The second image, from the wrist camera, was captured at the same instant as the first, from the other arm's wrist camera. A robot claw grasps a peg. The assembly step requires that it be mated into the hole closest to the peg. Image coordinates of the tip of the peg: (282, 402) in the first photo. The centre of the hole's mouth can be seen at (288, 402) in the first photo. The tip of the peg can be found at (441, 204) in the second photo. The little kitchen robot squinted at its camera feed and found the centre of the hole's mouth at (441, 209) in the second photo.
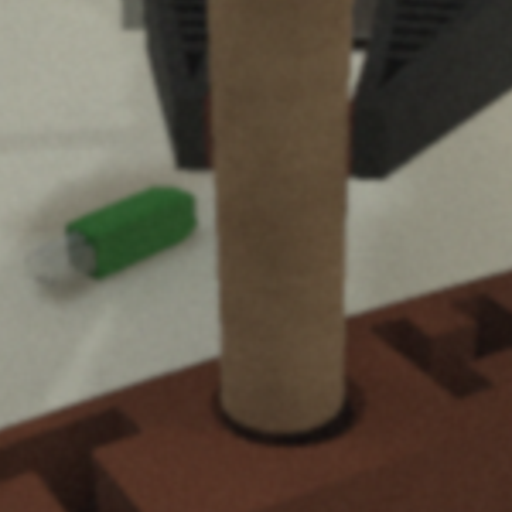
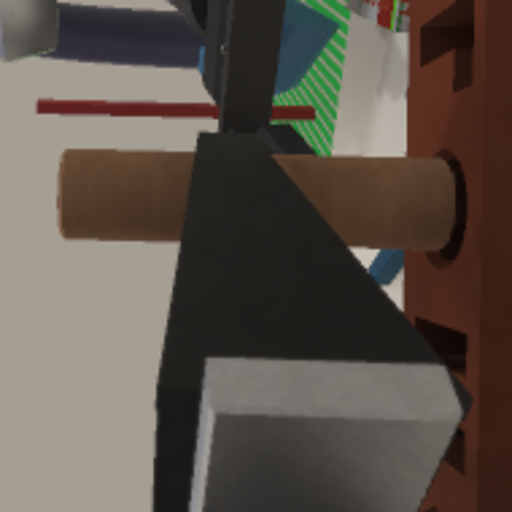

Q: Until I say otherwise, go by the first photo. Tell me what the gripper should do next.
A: Shift the peg 1.0 mm right. Then push it straight in.
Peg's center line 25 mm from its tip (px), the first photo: (281, 272)
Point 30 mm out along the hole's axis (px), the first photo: (288, 244)
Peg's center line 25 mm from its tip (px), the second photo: (327, 201)
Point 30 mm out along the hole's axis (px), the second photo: (305, 205)
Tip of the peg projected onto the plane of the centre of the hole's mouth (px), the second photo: (441, 204)
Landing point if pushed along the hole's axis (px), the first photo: (282, 403)
